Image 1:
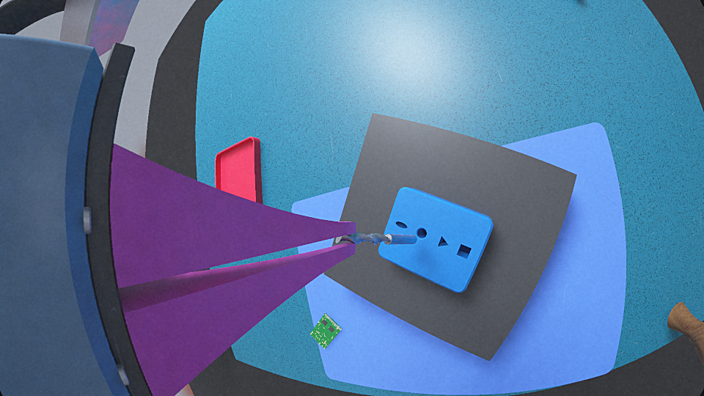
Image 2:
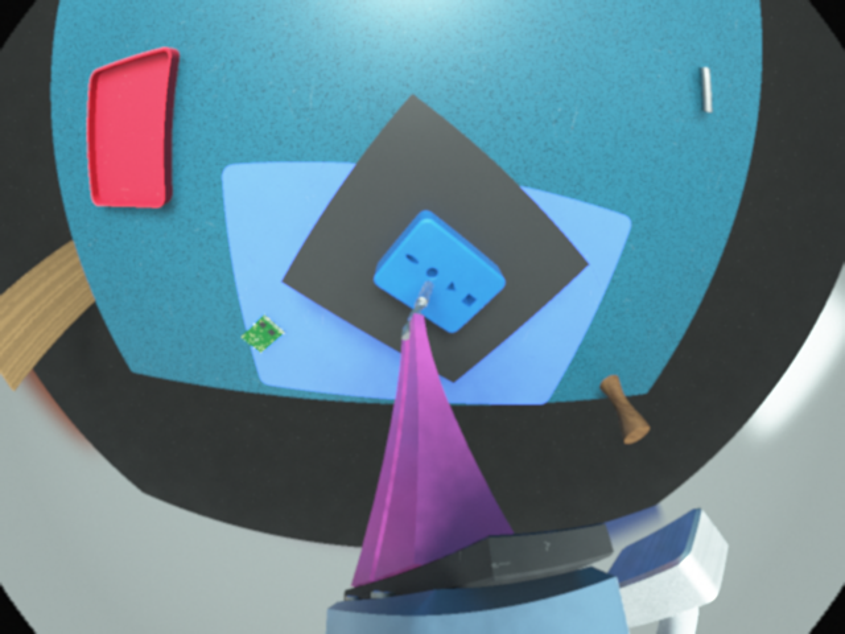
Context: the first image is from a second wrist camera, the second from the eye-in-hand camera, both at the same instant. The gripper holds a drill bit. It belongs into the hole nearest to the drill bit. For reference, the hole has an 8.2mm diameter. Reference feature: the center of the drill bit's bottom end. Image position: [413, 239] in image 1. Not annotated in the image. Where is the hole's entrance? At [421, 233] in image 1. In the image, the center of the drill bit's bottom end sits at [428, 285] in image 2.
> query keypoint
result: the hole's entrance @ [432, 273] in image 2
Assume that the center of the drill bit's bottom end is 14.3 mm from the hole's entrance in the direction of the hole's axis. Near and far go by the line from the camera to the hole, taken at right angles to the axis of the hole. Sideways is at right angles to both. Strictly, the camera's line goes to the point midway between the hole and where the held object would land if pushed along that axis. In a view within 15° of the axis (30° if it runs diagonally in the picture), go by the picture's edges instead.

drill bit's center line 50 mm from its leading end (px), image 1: [371, 238]
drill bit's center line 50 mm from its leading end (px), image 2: [417, 313]
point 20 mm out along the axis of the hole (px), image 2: [433, 287]
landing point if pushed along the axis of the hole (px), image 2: [427, 275]
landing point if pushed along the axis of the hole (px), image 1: [418, 236]
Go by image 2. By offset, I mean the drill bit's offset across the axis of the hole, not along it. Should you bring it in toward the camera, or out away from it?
In toward the camera
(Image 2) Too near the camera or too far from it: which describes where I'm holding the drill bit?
Too far from it.
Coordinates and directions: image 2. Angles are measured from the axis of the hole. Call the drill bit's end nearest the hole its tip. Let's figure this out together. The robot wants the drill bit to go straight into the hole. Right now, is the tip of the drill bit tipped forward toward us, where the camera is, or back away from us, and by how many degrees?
Back away from us, 13 degrees.
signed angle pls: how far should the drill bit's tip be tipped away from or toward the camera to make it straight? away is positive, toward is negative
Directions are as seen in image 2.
-13°
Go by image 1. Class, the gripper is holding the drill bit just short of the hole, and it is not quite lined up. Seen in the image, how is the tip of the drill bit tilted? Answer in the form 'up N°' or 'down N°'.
down 13°
